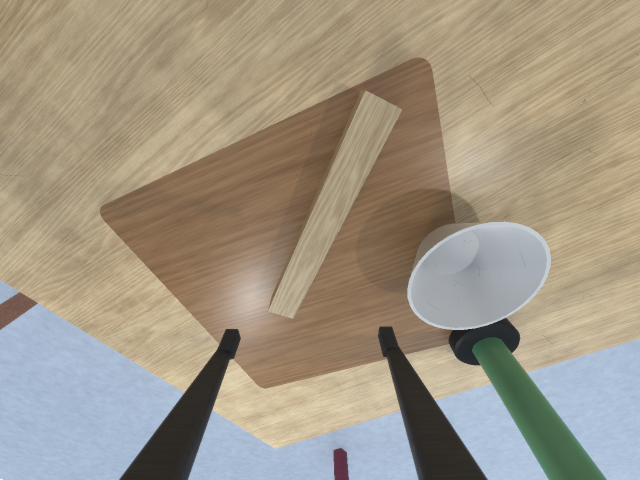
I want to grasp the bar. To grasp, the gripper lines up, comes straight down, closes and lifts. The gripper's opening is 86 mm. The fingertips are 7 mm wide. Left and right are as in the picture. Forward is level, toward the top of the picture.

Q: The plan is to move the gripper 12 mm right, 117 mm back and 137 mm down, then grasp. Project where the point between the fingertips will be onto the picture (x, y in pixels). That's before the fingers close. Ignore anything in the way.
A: (323, 308)

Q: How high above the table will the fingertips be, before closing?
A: 6 mm

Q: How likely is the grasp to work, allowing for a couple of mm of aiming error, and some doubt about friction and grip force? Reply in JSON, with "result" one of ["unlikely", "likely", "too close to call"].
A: {"result": "unlikely"}
